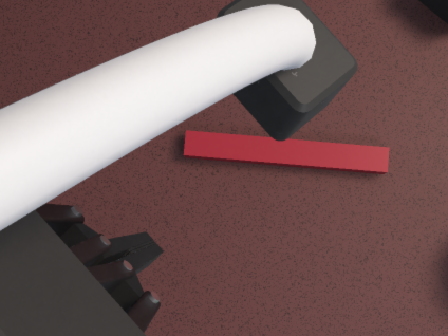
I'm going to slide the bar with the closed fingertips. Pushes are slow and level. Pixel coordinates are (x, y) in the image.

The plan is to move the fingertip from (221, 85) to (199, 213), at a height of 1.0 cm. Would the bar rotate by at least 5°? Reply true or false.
true
